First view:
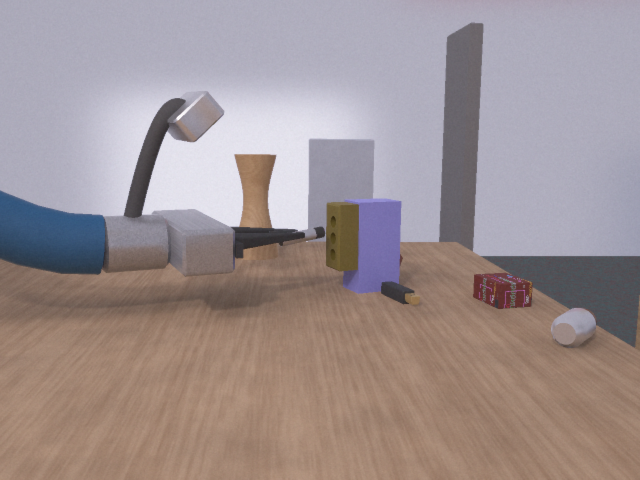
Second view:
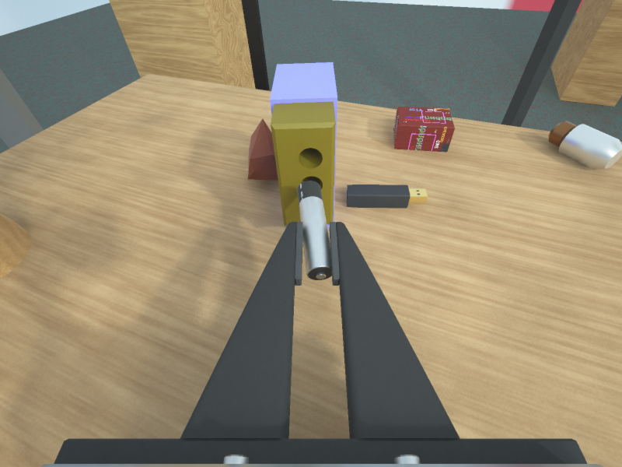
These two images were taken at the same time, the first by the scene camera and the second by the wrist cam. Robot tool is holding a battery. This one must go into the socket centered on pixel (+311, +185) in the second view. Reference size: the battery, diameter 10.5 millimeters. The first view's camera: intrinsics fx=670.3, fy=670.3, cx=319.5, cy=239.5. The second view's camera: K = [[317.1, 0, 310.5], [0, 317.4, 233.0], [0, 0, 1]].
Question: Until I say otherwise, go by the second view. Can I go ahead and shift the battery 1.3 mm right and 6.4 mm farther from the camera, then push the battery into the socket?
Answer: No. Swing the battery's back end 5.9 degrees left and 6.6 degrees closer to the camera, pivoting on its tip. Then make that move, and slide it straight in.
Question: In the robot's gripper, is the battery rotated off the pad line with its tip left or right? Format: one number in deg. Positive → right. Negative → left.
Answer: -5.9
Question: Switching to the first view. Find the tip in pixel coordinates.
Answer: (322, 231)
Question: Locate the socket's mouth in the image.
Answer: (333, 238)
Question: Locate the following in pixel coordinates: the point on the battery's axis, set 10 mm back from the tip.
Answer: (313, 233)
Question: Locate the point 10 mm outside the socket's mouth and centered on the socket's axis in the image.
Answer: (323, 238)
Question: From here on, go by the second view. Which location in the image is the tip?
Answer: (308, 188)
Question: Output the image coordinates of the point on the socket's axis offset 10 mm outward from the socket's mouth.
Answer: (311, 198)
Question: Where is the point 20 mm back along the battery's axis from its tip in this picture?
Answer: (313, 223)
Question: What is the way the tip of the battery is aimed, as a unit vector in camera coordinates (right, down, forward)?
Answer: [-0.10, -0.80, 0.59]
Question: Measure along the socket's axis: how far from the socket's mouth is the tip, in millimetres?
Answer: 10.5 mm
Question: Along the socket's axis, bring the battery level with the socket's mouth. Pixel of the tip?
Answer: (309, 174)
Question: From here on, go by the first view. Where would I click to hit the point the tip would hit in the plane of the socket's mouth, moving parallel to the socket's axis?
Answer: (332, 231)
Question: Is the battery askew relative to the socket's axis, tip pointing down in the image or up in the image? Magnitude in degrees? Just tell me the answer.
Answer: 7.7 degrees up
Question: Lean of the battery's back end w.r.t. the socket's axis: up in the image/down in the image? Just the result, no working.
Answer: down
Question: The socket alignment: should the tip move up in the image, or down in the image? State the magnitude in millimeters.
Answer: 6.6 mm down
